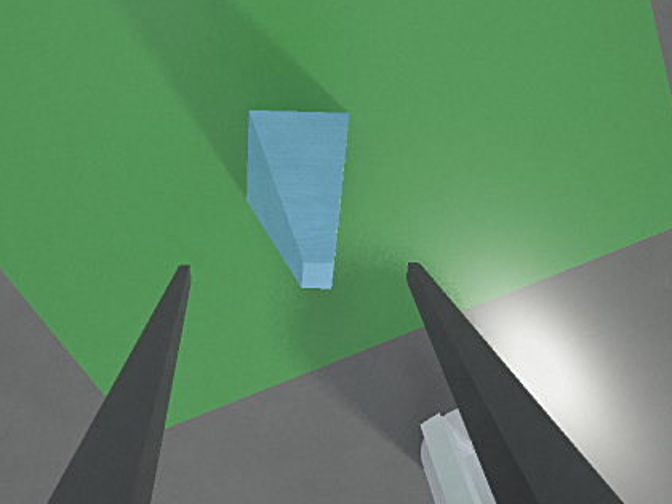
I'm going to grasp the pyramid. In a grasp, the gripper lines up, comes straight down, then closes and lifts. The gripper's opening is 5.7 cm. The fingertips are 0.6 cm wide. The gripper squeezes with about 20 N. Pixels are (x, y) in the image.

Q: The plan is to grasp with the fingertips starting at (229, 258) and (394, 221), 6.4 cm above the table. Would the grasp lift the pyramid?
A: Yes
